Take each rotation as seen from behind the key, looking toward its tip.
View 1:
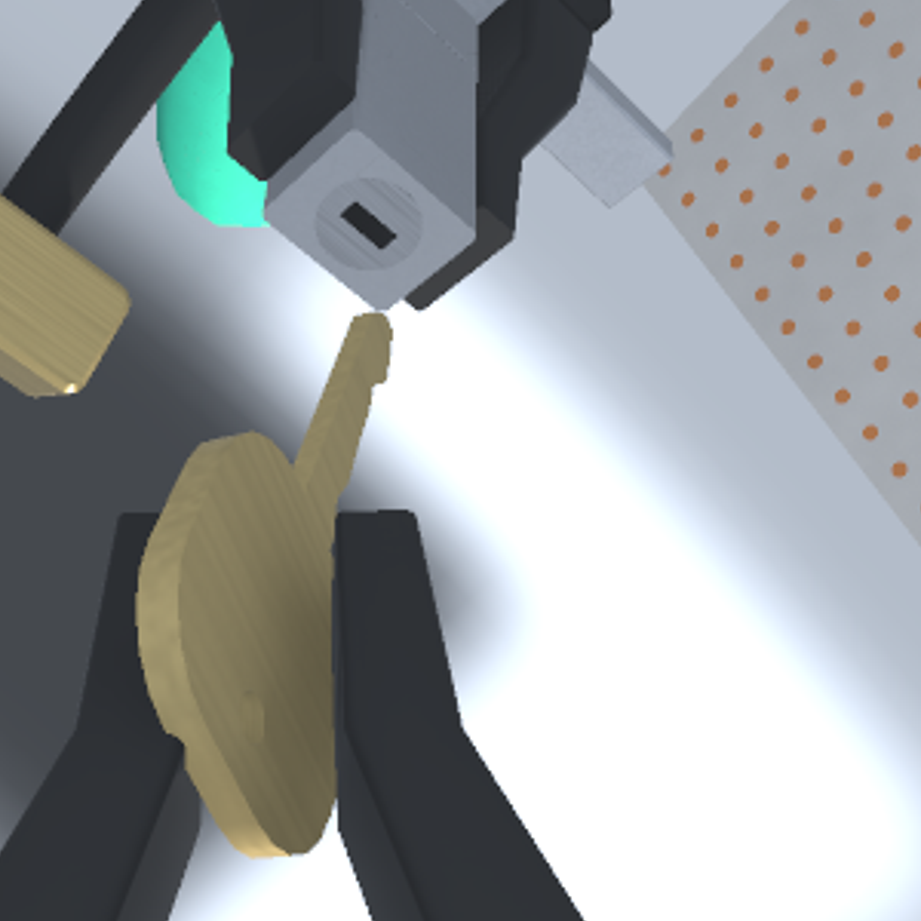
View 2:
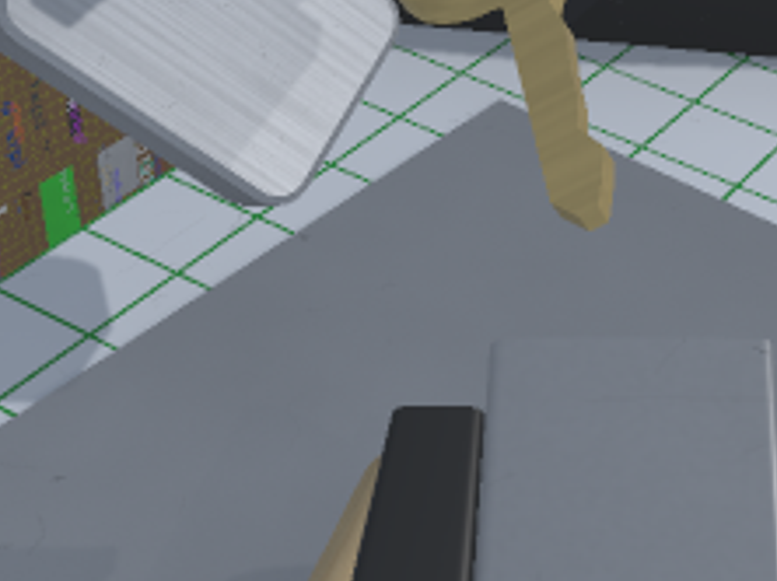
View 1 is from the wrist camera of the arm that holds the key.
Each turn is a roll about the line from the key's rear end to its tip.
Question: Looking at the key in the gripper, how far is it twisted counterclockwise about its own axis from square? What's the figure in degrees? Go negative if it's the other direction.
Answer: 22
